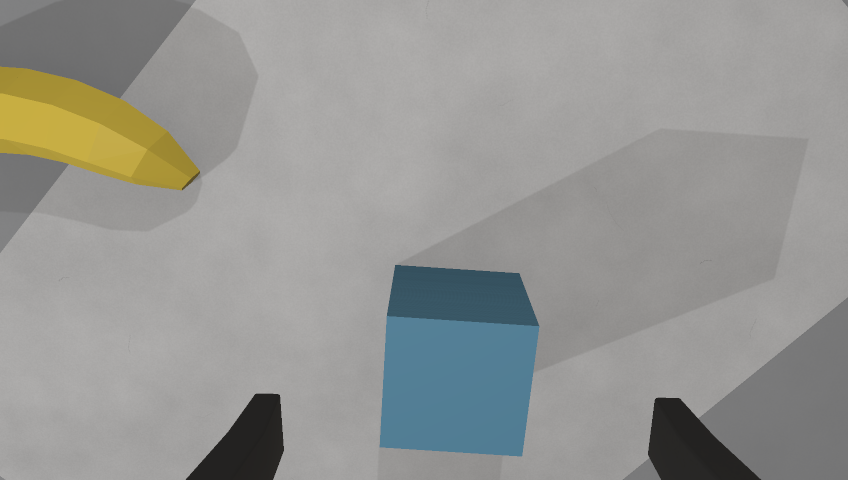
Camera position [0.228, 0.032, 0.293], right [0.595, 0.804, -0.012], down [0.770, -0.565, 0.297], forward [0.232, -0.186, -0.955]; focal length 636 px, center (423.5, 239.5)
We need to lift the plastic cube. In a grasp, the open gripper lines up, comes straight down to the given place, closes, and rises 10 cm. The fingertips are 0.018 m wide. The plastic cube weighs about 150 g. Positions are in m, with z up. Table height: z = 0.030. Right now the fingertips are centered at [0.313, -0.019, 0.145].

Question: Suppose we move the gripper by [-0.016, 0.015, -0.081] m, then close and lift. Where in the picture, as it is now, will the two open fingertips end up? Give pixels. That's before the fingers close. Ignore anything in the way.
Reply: [332, 251] and [594, 253]

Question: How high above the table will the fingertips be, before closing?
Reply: 0.034 m

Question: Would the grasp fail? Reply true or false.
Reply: true

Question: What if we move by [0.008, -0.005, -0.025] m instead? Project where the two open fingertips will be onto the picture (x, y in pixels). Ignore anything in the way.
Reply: [305, 403] and [624, 406]

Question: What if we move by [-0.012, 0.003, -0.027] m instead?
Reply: [285, 341] and [611, 344]

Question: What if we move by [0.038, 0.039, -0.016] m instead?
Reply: [478, 415] and [814, 418]

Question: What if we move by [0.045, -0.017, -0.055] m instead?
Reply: [359, 447] and [625, 450]

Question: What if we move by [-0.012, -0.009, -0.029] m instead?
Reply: [257, 358] and [576, 361]

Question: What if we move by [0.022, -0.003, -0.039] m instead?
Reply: [344, 408] and [639, 411]

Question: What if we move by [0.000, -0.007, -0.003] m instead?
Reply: [264, 431] and [626, 435]
